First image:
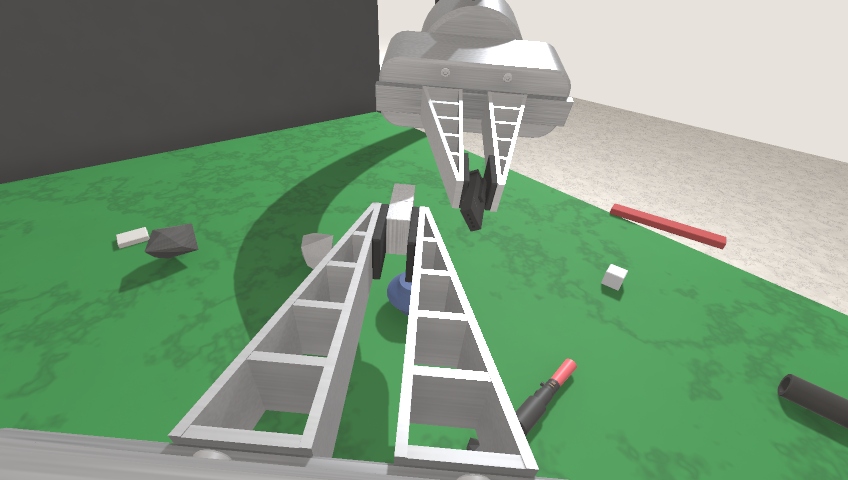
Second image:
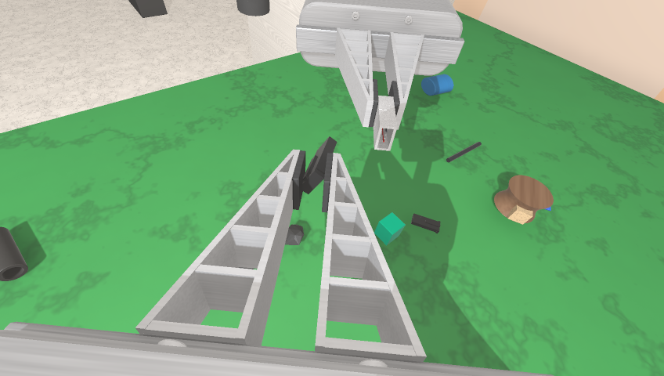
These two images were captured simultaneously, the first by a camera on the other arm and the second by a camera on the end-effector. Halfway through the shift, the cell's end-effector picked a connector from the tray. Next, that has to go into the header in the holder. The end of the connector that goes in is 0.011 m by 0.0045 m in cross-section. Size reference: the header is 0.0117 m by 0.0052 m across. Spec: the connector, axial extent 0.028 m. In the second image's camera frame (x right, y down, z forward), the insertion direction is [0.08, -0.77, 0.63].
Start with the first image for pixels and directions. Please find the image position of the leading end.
x=470, y=220

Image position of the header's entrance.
x=404, y=200

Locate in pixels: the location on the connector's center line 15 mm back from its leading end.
x=474, y=198

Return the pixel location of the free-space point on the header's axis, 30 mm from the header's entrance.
x=410, y=167

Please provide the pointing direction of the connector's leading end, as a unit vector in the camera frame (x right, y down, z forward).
[-0.23, 0.67, -0.71]

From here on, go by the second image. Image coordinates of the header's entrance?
x=385, y=138

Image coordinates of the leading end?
x=326, y=145

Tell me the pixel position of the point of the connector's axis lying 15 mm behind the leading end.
x=319, y=164

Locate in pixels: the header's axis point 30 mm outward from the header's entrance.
x=389, y=189

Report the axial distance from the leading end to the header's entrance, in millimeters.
0.7 mm

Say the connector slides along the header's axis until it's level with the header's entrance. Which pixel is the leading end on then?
x=327, y=144

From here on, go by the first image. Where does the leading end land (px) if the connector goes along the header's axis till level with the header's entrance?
x=470, y=221

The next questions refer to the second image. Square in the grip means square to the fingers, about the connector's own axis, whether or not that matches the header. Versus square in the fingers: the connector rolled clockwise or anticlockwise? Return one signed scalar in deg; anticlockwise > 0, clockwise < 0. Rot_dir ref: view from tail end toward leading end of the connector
-31

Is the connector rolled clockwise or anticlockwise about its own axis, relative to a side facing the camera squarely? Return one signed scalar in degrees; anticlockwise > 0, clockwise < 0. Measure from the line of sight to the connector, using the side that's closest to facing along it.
-16

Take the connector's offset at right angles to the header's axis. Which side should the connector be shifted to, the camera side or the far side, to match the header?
The camera side, 3.8 mm.

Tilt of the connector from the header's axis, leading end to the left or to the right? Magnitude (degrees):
right, 8 degrees

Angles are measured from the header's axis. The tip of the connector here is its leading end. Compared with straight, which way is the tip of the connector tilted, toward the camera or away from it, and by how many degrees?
Away from the camera, 8°

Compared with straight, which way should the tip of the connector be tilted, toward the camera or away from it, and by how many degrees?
Toward the camera, 8°

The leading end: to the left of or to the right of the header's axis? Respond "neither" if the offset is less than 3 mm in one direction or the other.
left

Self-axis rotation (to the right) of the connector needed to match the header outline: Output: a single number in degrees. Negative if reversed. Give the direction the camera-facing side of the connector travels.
-31

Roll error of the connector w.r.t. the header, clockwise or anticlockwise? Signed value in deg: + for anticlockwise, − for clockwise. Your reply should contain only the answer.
-31
